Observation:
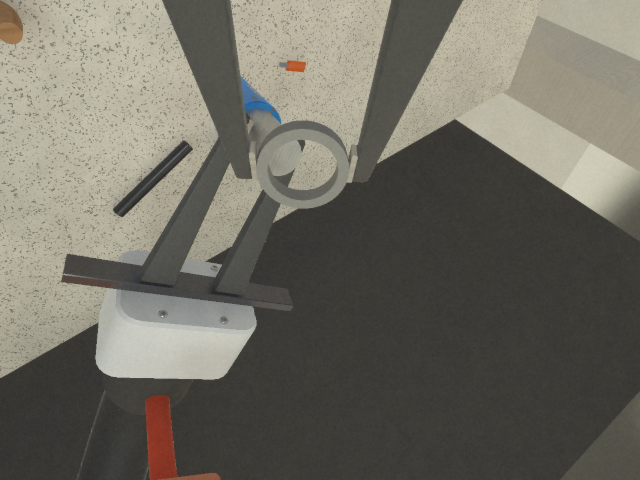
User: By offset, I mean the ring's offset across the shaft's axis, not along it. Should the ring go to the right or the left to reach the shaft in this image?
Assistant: The left
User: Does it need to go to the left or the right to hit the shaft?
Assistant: left
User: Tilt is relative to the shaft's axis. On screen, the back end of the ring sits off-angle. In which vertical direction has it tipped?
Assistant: Down
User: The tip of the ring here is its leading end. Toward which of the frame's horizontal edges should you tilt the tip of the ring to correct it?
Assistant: Toward the bottom edge
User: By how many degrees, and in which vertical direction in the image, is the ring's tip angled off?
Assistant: 8° up
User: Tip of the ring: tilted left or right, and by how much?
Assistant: Right by 20°
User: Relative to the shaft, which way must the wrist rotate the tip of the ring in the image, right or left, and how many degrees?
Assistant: Left, 20 degrees
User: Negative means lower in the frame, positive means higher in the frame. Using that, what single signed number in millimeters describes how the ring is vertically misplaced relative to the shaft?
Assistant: +2.4 mm
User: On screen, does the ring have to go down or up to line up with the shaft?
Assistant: Down
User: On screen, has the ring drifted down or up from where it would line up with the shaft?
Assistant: Up
